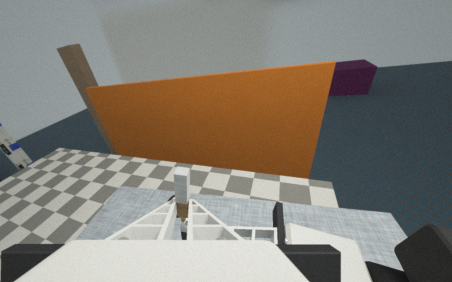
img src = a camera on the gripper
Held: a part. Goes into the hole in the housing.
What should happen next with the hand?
Tilt the part's rear end 4 degrees left and 5 degrees closer to the camera, pivoting on its leading end. Turn it 2 degrees clockwise, as seen from its rear end. Shift the part 2.9 mm right and 1.0 mm farther from the camera. Then push it straight in.
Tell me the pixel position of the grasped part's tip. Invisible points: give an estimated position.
(183, 220)
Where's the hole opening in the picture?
(187, 222)
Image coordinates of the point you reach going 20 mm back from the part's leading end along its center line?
(182, 202)
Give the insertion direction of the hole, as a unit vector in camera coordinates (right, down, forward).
[0.04, 0.81, 0.58]
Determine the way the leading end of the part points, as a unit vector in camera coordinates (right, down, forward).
[-0.01, 0.87, 0.49]
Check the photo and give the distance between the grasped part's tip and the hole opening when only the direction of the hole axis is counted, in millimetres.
6.1
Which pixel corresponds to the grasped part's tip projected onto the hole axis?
(186, 218)
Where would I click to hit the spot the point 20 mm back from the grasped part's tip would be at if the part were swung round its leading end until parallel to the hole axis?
(181, 204)
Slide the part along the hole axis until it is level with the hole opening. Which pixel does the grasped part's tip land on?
(183, 224)
